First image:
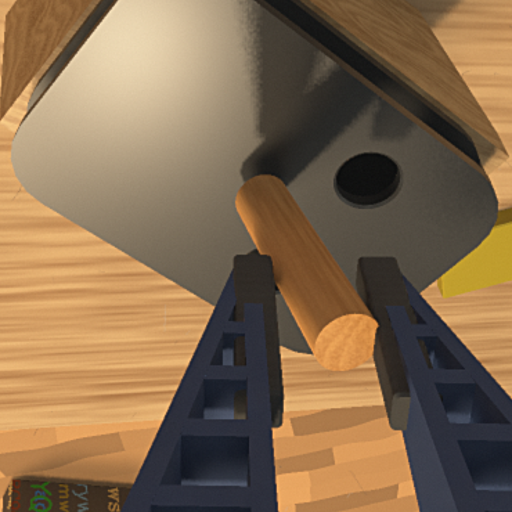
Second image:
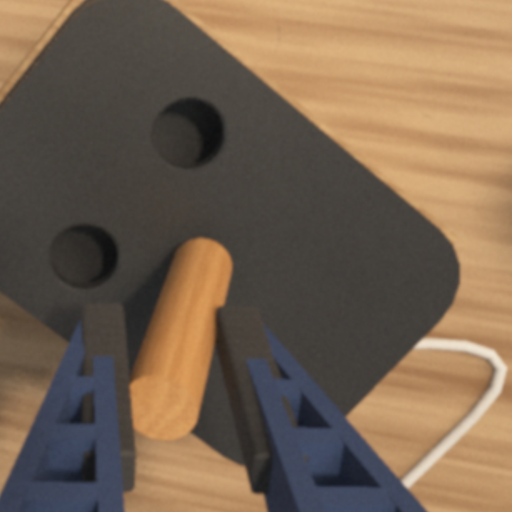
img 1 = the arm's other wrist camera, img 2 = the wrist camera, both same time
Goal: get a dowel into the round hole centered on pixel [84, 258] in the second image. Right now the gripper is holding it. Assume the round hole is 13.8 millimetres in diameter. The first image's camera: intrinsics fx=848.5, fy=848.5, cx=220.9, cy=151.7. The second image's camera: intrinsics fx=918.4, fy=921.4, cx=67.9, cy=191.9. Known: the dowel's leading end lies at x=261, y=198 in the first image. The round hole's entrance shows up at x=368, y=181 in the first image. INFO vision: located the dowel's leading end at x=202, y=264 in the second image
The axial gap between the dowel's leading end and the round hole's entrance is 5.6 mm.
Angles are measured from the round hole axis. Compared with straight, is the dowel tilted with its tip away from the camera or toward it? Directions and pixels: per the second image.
It's tilted with its tip toward the camera.
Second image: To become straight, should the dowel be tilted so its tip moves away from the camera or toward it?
It should be tilted so its tip moves away from the camera.
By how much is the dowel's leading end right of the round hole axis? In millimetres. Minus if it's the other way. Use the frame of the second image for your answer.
22.7
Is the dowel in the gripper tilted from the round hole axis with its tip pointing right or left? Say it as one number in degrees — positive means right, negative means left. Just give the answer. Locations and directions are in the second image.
16
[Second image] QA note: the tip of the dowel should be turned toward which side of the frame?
Left
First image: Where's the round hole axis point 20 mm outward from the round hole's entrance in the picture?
x=382, y=240
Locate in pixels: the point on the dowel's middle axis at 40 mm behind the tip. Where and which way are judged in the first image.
x=329, y=312
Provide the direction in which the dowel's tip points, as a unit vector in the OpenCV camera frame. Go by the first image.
[-0.24, -0.43, 0.87]
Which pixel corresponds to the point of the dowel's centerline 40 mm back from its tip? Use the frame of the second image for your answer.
x=168, y=377
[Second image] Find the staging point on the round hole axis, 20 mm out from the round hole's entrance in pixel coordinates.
x=85, y=296
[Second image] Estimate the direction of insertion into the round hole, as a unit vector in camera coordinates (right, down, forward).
[0.01, -0.27, 0.96]
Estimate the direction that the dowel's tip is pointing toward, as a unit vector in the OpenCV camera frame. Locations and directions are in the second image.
[0.26, -0.37, 0.89]
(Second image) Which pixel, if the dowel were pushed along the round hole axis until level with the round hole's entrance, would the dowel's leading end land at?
x=199, y=255
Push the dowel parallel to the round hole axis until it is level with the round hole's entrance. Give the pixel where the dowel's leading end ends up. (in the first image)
x=260, y=183
